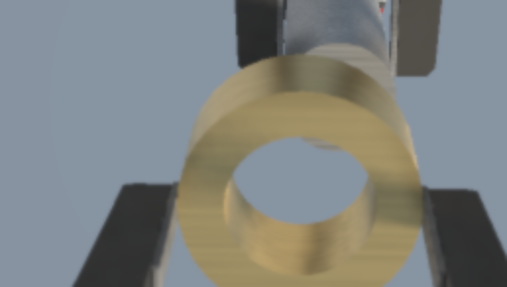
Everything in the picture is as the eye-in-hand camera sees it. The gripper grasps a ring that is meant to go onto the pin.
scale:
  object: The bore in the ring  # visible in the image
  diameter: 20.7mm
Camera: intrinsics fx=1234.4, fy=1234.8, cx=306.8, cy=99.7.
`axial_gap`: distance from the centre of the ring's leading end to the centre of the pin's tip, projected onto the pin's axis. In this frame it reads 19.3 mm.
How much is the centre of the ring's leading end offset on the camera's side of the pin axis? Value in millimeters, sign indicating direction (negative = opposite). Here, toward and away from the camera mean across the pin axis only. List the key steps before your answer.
Leading end at (300, 160), pin at (338, 98)
Gap along the axis ≈ 19.3 mm
Pushed straight on, it lands at (301, 114)
Its miss has a component of 15.9 px farther from the camera
Scale that way ≈ 5.8 px/mm
Offset = 15.9 / 5.8 = 2.7 mm
Answer: -2.7
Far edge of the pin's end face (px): (339, 151)
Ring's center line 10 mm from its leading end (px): (300, 188)
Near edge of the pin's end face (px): (337, 43)
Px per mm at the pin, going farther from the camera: 5.8
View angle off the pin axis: 20°
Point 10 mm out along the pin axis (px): (339, 120)
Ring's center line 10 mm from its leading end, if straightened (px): (300, 188)
